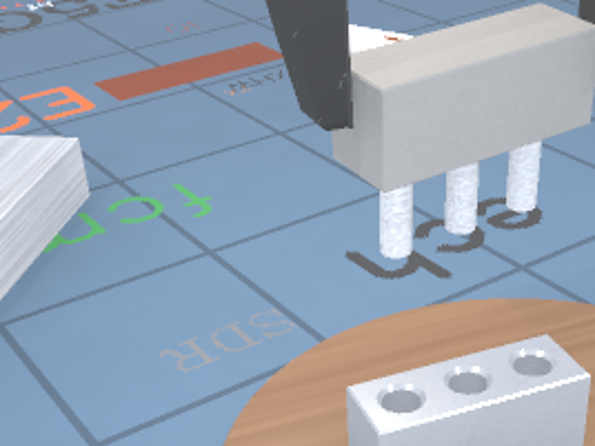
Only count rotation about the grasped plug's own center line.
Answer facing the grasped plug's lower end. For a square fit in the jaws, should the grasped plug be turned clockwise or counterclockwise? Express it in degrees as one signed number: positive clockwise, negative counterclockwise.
-10.6
